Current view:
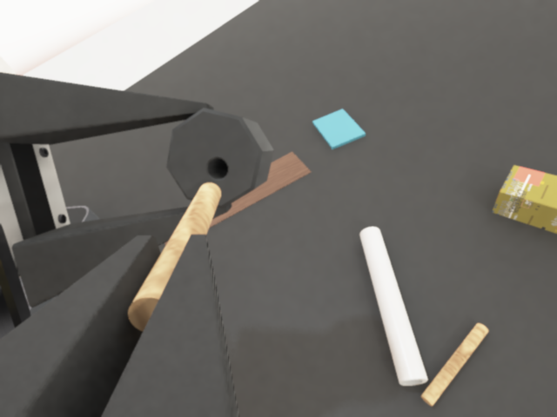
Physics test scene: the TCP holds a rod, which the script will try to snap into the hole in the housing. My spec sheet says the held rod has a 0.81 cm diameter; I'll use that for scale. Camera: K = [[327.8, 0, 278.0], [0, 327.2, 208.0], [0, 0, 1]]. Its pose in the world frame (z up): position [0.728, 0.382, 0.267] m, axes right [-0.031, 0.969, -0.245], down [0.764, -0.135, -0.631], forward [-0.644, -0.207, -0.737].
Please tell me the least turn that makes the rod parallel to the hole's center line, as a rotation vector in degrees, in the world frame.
[5, -13, -5]

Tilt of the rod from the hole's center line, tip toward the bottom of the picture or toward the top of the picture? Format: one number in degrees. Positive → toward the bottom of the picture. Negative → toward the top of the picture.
-13

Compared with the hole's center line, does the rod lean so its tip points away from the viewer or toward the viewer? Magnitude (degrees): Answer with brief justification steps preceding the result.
Tip at (210, 193)
50 mm back along its center line: (175, 265)
If it were straight, that would be at (136, 224)
The difference has a component of 17.0 px toward the viewer
At about 4.1 px/mm, that's 17.0 / 4.1 = 4.1 mm
Its tail end leans asin(4.1 / 50) = 5° that way, so its tip points away from the viewer
Final answer: away, 5°

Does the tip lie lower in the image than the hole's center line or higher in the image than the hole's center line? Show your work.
Tip at (210, 193), hole at (217, 168)
Gap along the axis ≈ 11.5 mm
Pushed straight in, it lands at (219, 189)
Its miss has a component of 19.9 px toward the bottom of the picture
Scale that way ≈ 2.51 px/mm
Offset = 19.9 / 2.51 = 7.9 mm
Final answer: lower

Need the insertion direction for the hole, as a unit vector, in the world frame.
[-0.77, -0.06, -0.63]

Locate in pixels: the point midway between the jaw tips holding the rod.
(178, 252)

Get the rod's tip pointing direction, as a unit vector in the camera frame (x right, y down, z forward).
[-0.03, -0.37, 0.93]

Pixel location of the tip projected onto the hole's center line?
(208, 171)

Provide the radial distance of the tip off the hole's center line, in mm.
8.2 mm
